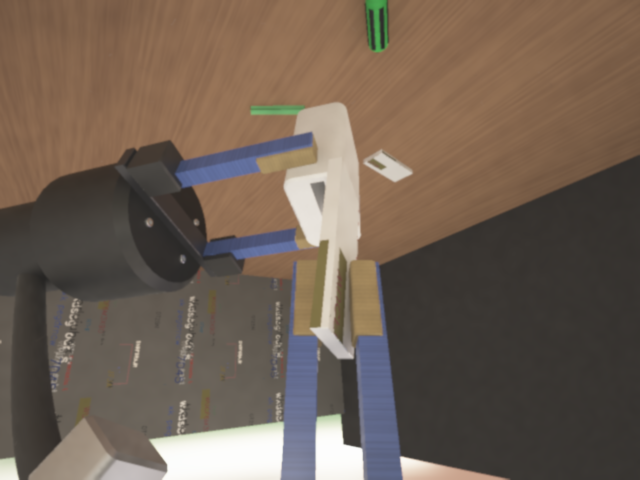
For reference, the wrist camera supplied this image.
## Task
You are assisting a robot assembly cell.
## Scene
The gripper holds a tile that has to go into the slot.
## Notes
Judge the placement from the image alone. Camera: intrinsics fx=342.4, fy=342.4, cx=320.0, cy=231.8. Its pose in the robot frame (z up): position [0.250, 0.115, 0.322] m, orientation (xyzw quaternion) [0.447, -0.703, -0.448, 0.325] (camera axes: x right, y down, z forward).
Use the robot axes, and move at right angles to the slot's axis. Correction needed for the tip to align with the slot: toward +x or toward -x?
-x
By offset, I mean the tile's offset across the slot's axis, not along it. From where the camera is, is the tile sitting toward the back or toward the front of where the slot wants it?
front
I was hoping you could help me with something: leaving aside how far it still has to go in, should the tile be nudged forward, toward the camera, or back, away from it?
back
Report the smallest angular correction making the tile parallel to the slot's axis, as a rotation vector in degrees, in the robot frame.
[4, 4, -1]
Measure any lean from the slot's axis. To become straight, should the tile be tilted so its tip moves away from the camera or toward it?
It should be tilted so its tip moves away from the camera.
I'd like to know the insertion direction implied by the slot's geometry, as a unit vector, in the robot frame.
[-0.34, 0.02, -0.94]
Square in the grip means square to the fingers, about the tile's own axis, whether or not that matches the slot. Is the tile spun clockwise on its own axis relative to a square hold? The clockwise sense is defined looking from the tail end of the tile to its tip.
No
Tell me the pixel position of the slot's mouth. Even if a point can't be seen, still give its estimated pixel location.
(325, 206)
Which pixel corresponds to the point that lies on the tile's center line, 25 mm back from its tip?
(342, 224)
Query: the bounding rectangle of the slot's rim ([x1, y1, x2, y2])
[309, 180, 338, 227]
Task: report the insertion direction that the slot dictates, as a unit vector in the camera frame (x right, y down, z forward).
[0.06, -0.75, 0.66]
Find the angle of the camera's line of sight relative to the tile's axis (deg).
46
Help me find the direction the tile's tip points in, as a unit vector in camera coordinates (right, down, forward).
[0.09, -0.81, 0.58]
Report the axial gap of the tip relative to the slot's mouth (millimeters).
1.7
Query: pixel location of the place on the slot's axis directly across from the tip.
(324, 208)
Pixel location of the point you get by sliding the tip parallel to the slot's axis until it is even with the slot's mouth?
(344, 180)
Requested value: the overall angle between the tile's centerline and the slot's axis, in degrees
6
